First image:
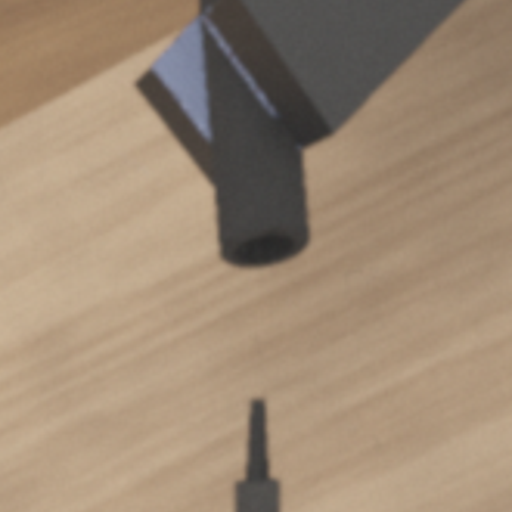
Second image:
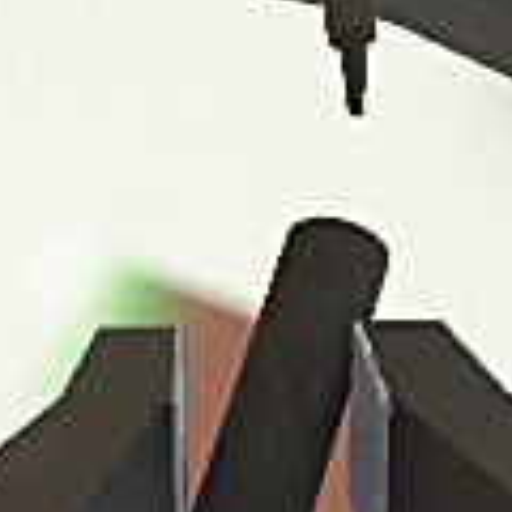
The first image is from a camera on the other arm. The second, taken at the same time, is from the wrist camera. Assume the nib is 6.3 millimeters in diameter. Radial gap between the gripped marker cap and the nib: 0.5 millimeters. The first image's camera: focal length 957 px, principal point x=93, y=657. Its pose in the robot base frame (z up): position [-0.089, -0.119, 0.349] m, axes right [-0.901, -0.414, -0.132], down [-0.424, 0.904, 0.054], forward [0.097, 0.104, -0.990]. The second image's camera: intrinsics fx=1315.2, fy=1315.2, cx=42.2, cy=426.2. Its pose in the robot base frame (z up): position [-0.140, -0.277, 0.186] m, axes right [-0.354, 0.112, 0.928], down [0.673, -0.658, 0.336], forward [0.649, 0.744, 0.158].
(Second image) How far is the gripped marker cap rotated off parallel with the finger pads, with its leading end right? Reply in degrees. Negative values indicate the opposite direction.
18
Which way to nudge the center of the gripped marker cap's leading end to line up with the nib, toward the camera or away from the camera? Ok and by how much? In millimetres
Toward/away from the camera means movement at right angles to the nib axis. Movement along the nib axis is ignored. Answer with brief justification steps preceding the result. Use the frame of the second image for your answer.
The second image: leading end at x=338, y=245, nib at x=356, y=113
The first image: leading end at x=264, y=249, nib at x=257, y=398
Let g be the gap along the axis, d the offset away from the second image's camera, and s the offset to the right in the second image
s ≈ -2.6 mm
In the second image it looks 13.1 mm out along the axis: 0.84 g + 0.54 d + 0.01 s = 13.1
In the first image it looks 0.7 mm across the axis (right is positive): -0.85 d + 0.53 s = 0.7
Solving: g = 17.2 mm, d = -2.4 mm
Final answer: Away, 2.4 mm
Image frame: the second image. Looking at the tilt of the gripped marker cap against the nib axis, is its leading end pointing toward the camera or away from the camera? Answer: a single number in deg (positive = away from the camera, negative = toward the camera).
6
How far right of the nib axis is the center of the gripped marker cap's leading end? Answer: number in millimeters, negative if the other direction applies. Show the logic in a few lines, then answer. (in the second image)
Leading end at x=338, y=245, nib at x=356, y=113
Gap along the axis ≈ 17.3 mm
Pushed straight on, it lands at x=330, y=102
Its miss has a component of 25.1 px left
Scale that way ≈ 9.51 px/mm
Offset = 25.1 / 9.51 = 2.6 mm
Final answer: -2.6
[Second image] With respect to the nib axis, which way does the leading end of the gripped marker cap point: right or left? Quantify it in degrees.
Right, 18°
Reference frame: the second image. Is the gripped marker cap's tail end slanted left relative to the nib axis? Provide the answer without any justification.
Yes
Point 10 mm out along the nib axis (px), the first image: x=258, y=311
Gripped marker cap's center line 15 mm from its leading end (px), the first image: x=254, y=128
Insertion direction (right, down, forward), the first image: [0.05, 0.96, 0.28]
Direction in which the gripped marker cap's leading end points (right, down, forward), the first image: [0.07, 1.00, -0.04]
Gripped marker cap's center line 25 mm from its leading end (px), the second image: x=269, y=459
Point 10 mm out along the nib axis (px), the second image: x=361, y=193
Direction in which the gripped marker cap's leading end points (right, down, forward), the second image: [0.35, -0.88, 0.34]
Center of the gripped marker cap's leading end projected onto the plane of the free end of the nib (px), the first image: x=263, y=397
